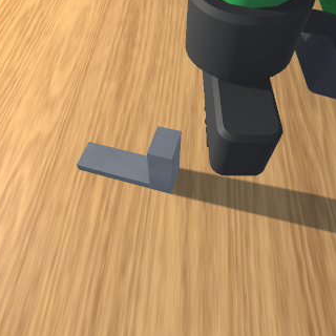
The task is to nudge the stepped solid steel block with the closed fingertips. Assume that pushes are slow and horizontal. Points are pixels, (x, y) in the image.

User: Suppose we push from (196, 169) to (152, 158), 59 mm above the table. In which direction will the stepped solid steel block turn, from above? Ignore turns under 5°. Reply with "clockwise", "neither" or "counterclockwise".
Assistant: clockwise
